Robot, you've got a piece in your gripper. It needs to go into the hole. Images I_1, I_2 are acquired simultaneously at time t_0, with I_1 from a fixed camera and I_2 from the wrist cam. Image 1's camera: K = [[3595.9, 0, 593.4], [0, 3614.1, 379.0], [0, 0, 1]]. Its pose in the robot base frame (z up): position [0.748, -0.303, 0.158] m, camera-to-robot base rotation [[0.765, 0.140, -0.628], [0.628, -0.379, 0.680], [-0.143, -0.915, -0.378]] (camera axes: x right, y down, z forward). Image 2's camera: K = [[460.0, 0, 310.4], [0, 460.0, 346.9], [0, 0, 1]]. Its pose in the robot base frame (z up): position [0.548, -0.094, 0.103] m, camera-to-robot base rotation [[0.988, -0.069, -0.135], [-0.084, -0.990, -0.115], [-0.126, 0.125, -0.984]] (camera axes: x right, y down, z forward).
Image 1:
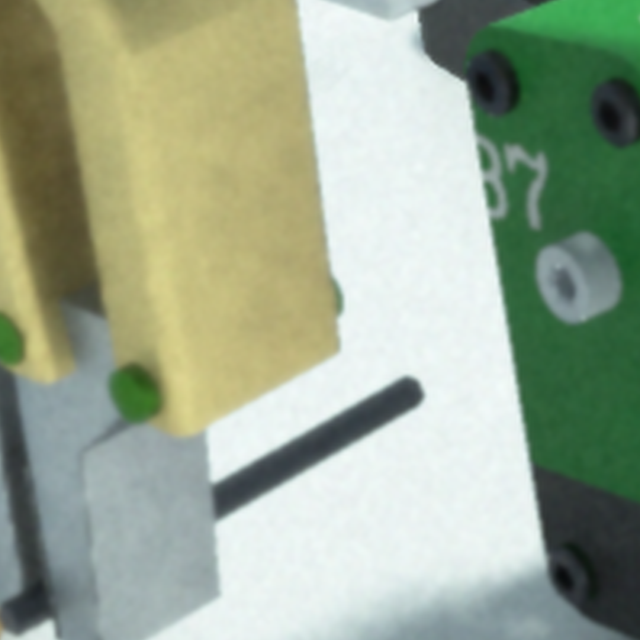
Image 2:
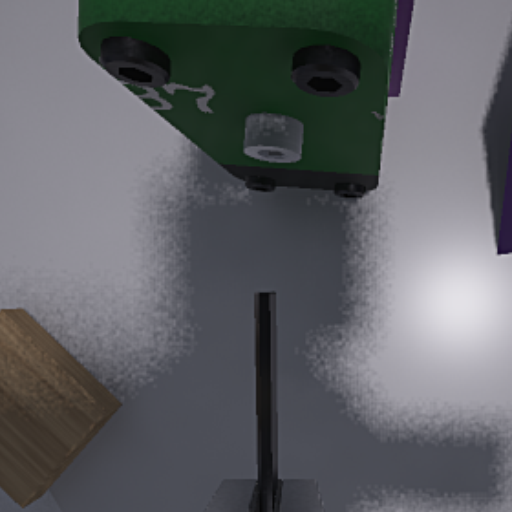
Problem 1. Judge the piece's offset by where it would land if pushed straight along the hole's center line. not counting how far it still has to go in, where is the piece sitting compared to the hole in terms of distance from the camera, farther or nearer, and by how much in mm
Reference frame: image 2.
farther, 4 mm
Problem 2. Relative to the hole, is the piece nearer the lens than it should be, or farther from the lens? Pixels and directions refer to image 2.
Farther
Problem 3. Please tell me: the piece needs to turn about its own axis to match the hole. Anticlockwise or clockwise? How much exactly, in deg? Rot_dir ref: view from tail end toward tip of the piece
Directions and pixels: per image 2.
anticlockwise, 8°
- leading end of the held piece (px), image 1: (415, 389)
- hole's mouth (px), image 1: (562, 284)
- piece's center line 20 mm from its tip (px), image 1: (249, 483)
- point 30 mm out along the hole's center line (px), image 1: (301, 399)
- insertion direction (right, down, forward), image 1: [0.76, -0.35, 0.55]
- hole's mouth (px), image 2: (272, 154)
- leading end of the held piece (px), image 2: (265, 291)
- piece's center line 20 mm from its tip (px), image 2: (267, 425)
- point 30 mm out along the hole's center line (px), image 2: (253, 379)
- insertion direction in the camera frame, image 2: [0.10, -0.99, -0.14]
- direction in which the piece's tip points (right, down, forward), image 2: [0.00, -0.99, -0.17]
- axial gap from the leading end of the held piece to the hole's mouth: 18 mm
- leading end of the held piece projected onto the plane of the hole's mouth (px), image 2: (276, 162)
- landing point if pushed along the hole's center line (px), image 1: (566, 321)
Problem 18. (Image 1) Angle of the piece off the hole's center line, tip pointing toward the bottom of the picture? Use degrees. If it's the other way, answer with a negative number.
-5
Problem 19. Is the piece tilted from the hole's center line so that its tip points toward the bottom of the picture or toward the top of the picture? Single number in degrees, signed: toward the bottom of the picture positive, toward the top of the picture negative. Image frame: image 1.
-5
